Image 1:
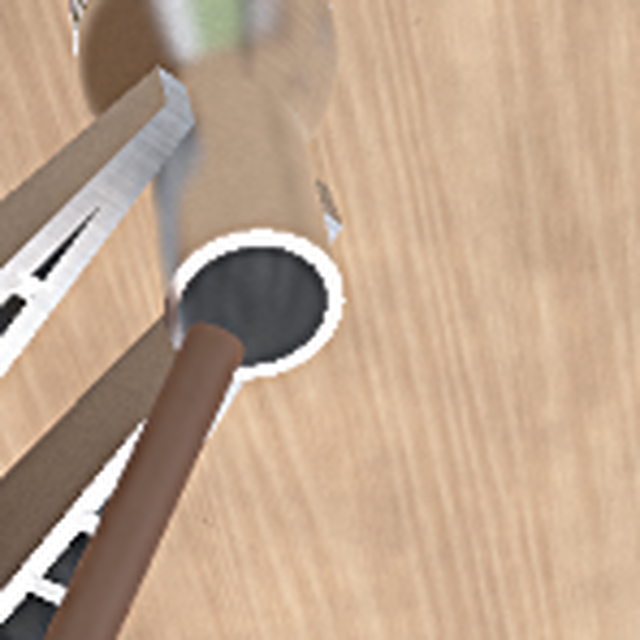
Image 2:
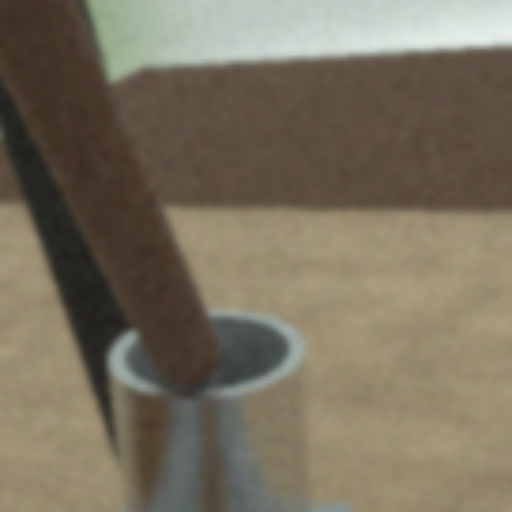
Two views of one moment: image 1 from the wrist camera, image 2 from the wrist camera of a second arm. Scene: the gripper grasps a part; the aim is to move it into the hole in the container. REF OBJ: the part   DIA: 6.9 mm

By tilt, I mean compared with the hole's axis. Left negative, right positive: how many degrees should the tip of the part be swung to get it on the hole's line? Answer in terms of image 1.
-30°
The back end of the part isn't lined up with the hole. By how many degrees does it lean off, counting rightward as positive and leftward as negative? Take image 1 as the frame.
-30°
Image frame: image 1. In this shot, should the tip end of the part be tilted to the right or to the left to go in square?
It should be tilted to the left.
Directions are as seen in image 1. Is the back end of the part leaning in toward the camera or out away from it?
away
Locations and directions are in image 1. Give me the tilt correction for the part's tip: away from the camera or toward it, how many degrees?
Away from the camera, 18°
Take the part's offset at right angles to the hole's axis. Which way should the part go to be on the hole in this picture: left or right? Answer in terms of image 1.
right
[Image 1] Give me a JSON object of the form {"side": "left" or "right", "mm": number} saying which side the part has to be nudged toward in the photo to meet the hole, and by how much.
{"side": "right", "mm": 4.7}
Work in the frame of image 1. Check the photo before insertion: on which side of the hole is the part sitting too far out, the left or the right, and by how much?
The left, 4.7 mm
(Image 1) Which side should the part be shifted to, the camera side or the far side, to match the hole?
The camera side, 2.1 mm.
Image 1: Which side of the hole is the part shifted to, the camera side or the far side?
The far side, 2.1 mm.
